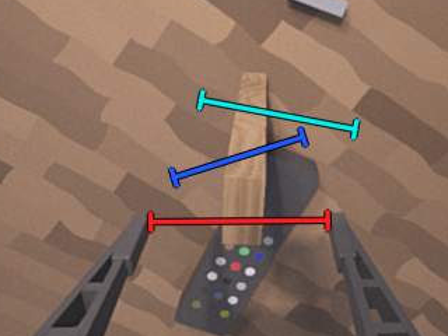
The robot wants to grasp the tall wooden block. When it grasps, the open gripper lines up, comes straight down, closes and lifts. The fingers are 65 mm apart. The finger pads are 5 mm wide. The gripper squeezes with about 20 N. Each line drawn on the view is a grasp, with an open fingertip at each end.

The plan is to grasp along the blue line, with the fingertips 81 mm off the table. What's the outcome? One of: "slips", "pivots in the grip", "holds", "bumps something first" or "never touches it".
holds
